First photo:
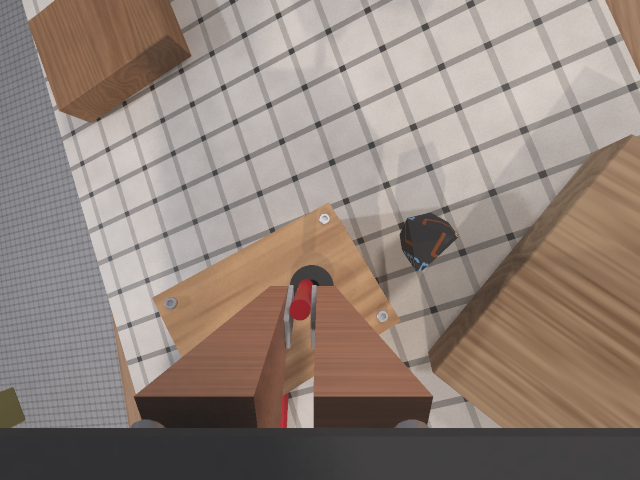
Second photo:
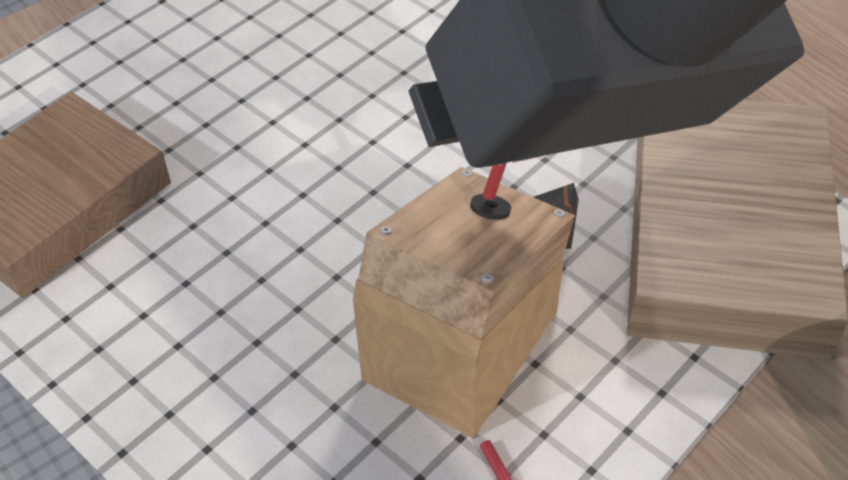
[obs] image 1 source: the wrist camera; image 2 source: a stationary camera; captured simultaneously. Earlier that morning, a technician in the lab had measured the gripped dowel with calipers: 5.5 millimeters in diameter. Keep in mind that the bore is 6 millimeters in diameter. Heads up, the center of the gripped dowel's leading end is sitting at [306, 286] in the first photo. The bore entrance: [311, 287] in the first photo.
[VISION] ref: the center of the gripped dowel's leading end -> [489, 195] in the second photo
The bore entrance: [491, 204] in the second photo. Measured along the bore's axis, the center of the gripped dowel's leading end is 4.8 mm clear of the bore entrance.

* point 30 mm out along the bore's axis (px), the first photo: [317, 281]
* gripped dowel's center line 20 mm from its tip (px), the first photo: [303, 296]
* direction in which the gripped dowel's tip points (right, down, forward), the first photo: [0.00, -0.01, 1.00]
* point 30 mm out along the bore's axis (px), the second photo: [506, 141]
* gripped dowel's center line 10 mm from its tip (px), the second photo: [495, 177]
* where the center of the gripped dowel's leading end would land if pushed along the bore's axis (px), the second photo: [486, 204]
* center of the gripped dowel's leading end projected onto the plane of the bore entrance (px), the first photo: [305, 287]
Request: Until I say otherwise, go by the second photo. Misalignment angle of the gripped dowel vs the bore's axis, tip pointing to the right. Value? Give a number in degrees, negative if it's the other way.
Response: -4
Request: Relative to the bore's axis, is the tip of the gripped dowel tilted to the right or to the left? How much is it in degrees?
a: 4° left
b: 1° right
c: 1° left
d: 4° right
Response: a
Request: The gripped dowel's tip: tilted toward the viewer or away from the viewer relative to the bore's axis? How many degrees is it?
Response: away, 12°
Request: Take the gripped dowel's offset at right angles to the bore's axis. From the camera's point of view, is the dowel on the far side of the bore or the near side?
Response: The near side
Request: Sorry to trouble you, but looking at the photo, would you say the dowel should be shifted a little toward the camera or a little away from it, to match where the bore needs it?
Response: away
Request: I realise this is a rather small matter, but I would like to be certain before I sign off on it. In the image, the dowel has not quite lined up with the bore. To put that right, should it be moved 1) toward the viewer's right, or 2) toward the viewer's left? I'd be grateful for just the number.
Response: 1
